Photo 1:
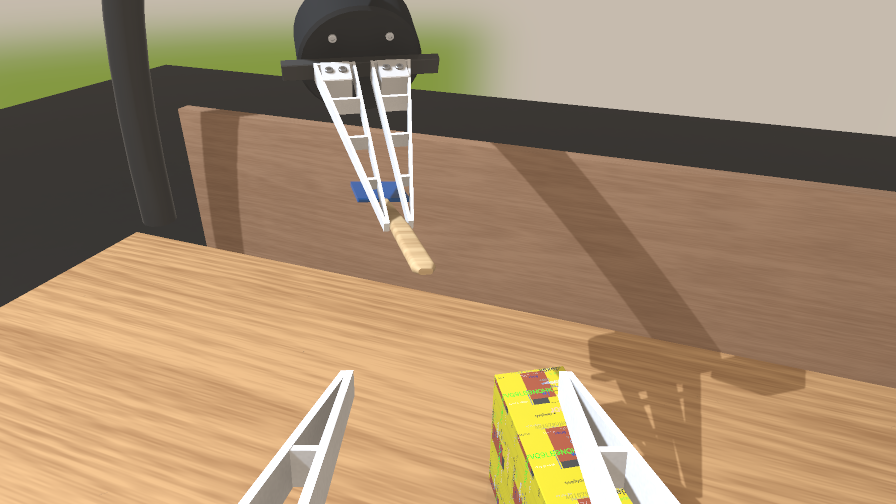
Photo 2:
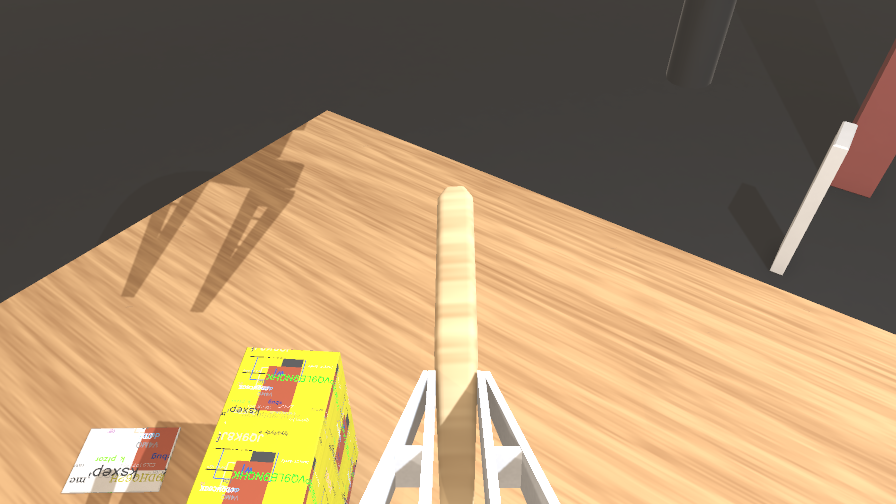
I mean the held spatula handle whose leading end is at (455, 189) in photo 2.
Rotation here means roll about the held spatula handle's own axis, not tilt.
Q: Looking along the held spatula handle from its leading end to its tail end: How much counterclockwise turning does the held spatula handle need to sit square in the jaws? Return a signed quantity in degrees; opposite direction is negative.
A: 5
